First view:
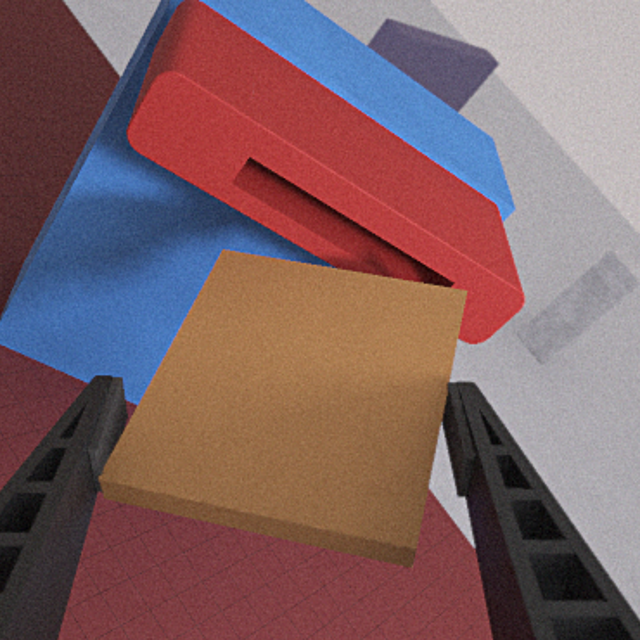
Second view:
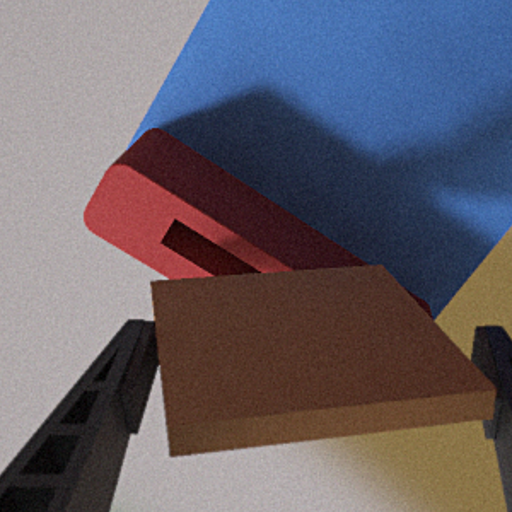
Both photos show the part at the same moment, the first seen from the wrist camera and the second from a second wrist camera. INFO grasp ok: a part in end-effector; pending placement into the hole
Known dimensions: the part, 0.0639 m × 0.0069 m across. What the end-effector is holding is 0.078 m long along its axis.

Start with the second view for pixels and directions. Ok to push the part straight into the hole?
Not yet. Swing the part's back end 13° left and 5° to the far side, pivoting on its leading end. Turn it 33° clockwise, as seen from its back end. Move the part 6.9 mm to the far side. Then guide it straight in.
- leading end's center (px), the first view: (341, 279)
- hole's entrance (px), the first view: (348, 235)
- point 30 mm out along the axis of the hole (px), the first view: (352, 307)
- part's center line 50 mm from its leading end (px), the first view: (290, 419)
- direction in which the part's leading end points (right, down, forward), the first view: [0.25, -0.72, 0.65]
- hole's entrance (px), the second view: (267, 292)
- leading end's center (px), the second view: (269, 284)
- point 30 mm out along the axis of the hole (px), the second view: (258, 338)
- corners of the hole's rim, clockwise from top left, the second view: (174, 218), (368, 338), (351, 360), (159, 242)
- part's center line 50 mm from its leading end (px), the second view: (308, 360)
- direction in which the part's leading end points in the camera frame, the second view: [-0.25, -0.42, 0.87]
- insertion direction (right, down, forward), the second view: [0.00, -0.46, 0.89]
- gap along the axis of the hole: 10.0 mm
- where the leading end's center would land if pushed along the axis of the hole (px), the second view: (272, 270)
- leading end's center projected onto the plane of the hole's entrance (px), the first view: (341, 257)
